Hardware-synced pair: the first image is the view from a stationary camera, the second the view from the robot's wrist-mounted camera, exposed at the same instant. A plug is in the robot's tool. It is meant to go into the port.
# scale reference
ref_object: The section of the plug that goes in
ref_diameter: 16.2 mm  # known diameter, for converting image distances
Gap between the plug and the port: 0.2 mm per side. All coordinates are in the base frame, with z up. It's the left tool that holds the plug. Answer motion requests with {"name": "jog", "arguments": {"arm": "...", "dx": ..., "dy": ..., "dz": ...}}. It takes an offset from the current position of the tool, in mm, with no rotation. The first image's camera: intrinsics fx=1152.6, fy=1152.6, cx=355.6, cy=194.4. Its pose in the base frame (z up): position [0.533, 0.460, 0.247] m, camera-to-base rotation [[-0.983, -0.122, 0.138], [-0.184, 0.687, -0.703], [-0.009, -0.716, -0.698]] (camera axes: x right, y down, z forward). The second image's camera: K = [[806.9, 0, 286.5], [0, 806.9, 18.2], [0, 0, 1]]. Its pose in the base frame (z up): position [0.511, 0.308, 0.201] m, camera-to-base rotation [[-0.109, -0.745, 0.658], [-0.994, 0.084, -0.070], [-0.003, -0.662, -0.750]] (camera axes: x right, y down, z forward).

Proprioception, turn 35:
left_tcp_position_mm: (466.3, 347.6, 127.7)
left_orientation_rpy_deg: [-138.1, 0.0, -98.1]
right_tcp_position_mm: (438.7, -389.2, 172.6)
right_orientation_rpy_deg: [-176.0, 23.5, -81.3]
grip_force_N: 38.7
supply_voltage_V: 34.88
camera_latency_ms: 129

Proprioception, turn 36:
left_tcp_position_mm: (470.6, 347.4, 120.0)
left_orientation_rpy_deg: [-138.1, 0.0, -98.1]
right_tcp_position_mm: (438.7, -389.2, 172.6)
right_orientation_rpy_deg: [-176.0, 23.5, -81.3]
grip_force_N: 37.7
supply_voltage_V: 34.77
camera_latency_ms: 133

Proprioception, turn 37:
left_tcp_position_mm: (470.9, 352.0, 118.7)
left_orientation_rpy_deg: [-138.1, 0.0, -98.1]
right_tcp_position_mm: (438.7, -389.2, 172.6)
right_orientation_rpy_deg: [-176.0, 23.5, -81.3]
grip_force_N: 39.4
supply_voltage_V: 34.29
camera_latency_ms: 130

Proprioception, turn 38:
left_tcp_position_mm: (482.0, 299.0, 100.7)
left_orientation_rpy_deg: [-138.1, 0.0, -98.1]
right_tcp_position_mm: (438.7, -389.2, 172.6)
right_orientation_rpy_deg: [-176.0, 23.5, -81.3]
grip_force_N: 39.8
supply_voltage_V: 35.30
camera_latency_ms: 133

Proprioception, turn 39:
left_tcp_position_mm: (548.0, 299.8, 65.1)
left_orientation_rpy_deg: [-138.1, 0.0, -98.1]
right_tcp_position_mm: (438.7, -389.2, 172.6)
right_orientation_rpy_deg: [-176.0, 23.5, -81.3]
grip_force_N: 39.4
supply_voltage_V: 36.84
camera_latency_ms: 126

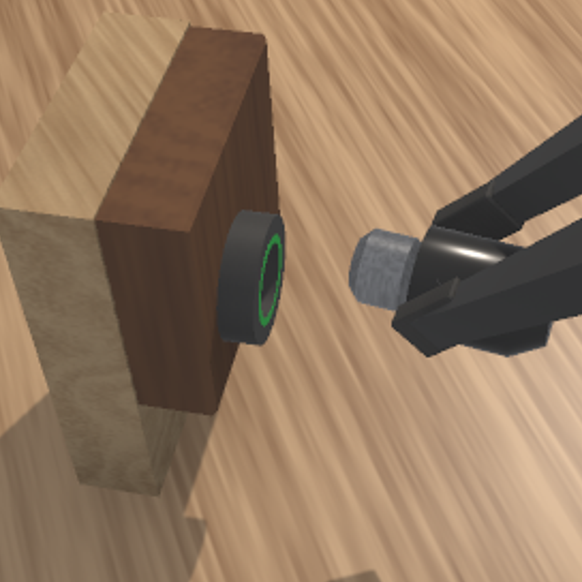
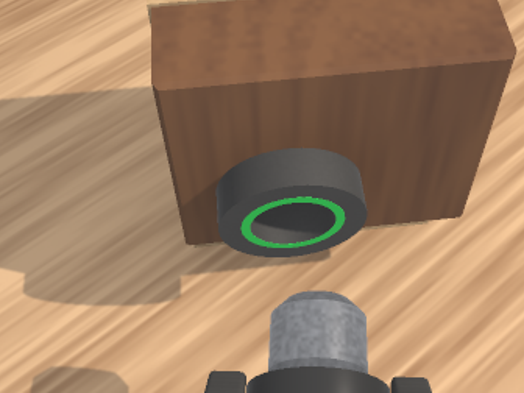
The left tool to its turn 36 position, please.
{"name": "jog", "arguments": {"arm": "left", "dx": -77.4, "dy": 47.6, "dz": 54.9}}

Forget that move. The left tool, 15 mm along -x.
{"name": "jog", "arguments": {"arm": "left", "dx": -15.0, "dy": 0.0, "dz": 0.0}}
